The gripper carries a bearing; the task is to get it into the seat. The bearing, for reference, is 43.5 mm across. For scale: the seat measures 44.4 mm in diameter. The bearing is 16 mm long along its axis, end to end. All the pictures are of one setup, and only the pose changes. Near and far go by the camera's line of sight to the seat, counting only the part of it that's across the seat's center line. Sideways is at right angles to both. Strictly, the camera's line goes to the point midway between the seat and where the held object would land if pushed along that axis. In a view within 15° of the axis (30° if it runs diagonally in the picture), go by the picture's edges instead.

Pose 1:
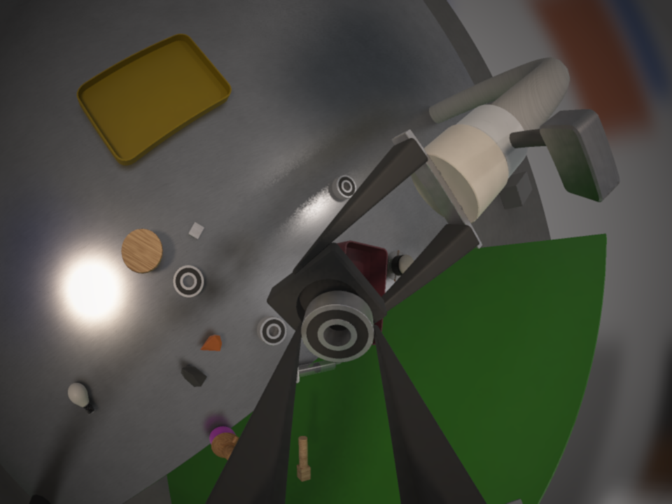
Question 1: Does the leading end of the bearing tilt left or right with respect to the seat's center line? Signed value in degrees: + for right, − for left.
2.7

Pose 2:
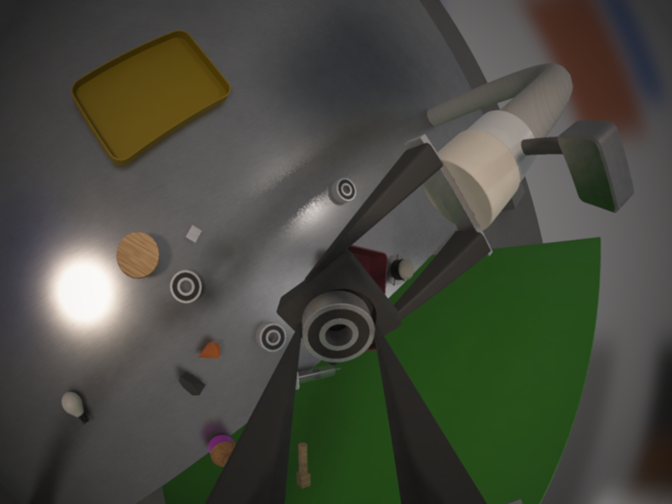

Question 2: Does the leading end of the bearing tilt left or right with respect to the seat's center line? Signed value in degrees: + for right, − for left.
-5.0

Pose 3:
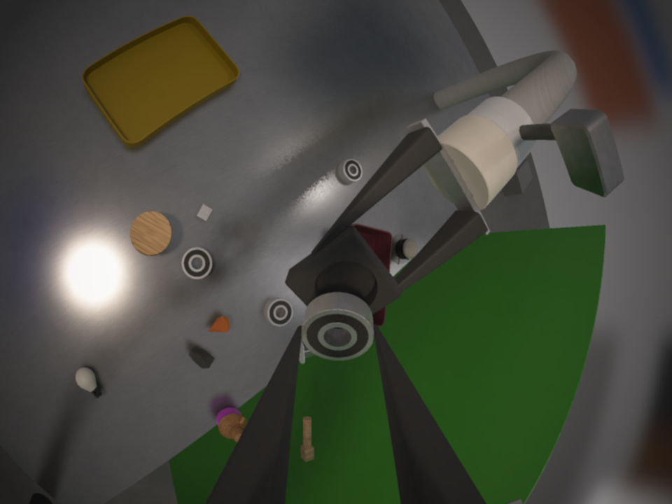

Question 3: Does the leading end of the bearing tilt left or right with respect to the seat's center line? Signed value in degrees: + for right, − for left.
1.8

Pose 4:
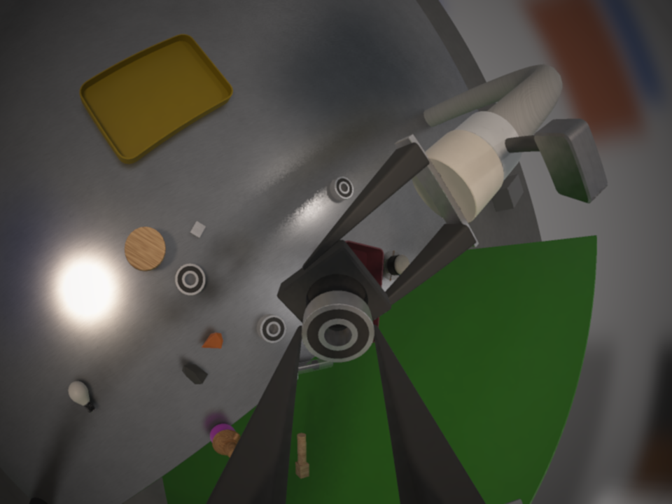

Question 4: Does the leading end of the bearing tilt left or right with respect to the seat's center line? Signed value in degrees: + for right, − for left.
0.0

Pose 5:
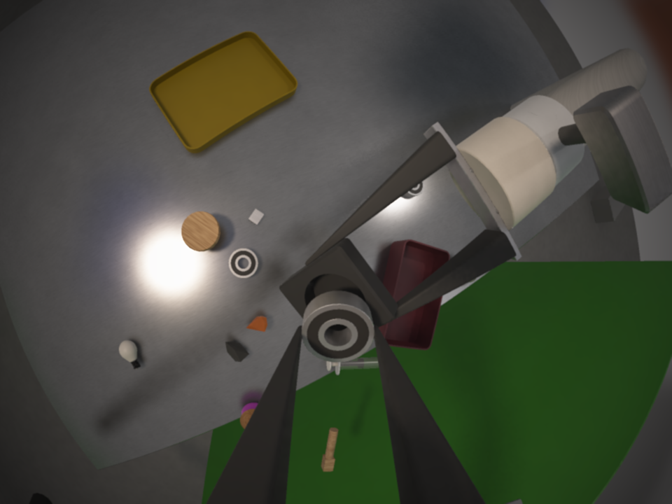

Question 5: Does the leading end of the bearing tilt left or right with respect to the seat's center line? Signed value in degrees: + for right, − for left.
-17.2

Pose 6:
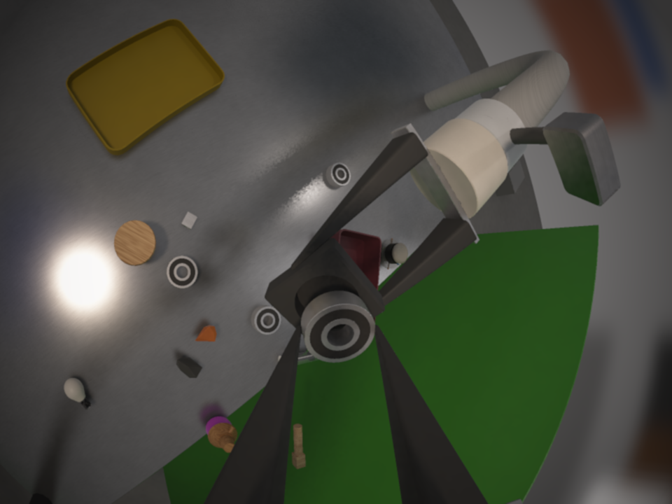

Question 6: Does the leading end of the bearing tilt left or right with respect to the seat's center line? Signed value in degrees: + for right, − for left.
-11.5

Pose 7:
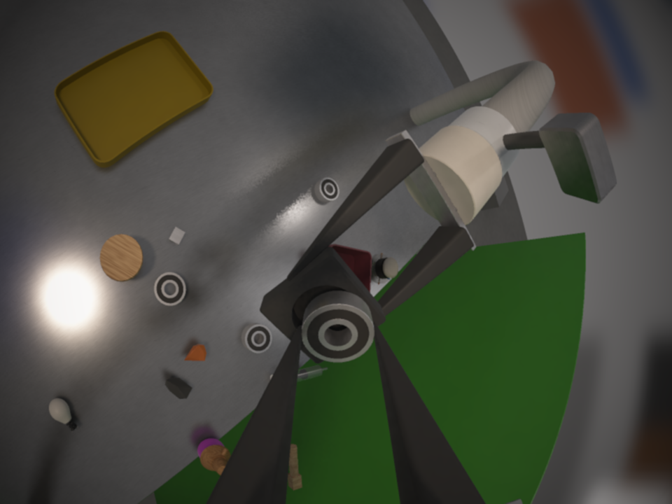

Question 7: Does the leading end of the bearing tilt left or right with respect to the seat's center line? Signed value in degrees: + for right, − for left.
3.1

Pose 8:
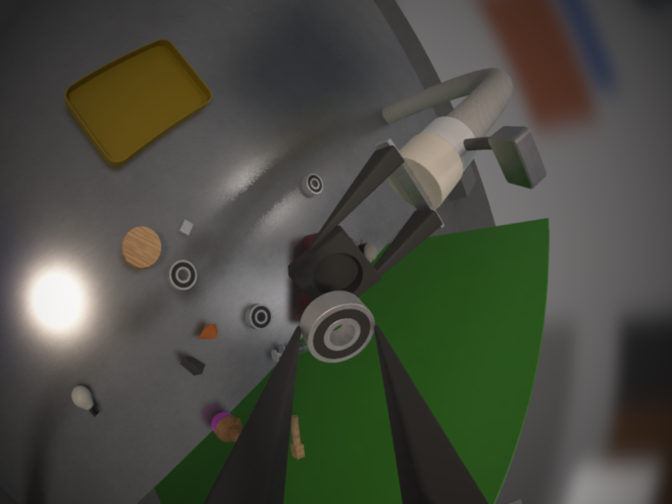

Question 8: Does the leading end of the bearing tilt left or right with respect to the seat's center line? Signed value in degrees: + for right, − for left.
-10.6
